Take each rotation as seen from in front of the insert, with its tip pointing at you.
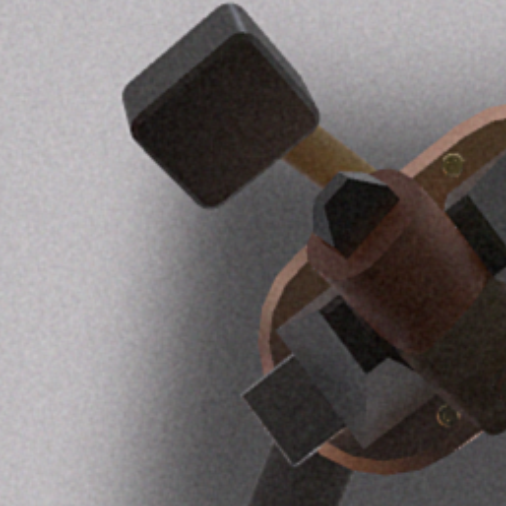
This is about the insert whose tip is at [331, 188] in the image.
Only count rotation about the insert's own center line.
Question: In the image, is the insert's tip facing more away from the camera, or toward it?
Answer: Toward
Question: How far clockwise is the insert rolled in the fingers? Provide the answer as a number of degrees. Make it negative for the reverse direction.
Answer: -17
